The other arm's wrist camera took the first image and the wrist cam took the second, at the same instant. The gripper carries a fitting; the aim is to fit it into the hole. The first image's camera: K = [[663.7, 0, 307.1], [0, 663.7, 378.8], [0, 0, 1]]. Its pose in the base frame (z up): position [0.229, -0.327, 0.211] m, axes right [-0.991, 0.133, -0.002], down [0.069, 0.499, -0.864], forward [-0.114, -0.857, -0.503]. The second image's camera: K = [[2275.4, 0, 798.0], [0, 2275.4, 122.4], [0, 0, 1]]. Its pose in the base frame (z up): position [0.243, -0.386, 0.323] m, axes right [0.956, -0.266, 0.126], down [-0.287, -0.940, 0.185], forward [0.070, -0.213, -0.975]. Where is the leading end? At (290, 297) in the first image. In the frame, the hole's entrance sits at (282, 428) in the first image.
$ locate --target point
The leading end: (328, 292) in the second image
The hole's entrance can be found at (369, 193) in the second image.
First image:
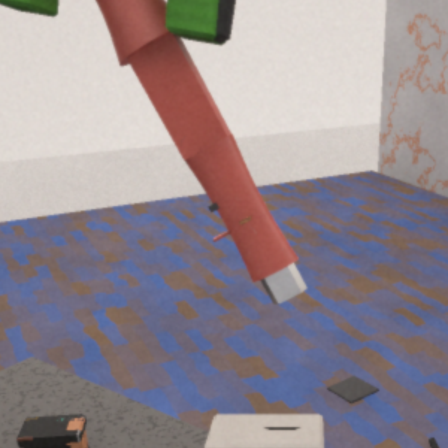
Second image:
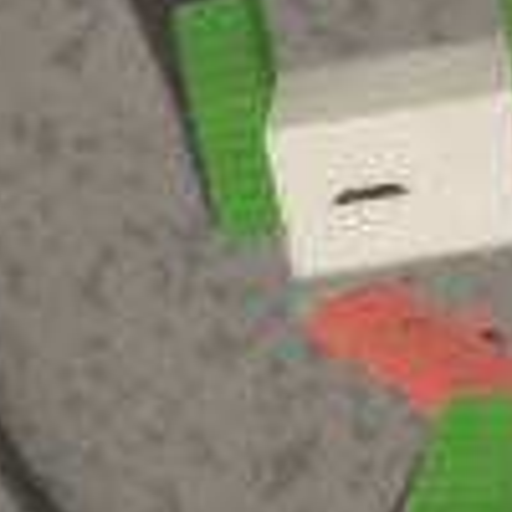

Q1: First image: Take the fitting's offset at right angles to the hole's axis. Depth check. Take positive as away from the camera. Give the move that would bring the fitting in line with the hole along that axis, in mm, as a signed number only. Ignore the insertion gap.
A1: +2.0
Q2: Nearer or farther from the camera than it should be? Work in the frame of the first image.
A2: nearer
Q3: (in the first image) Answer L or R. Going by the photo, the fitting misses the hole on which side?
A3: R
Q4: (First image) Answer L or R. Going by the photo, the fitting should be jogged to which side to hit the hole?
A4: L
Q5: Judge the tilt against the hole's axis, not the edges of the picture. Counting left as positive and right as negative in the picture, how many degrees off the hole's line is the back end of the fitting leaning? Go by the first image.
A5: 27°
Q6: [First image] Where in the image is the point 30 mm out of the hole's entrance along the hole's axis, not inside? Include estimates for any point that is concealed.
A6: (279, 253)
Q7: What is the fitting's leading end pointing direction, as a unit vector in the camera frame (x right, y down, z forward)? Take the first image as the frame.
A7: [0.46, 0.82, 0.35]
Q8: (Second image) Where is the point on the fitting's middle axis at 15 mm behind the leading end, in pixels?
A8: (426, 354)
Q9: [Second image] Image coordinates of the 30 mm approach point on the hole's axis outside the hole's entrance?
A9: (354, 354)
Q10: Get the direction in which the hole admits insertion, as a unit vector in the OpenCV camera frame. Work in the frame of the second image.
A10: [-0.14, -0.33, 0.93]
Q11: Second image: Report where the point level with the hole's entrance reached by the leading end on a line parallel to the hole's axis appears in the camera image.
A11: (343, 173)
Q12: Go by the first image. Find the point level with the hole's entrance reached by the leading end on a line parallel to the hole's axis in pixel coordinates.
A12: (291, 433)
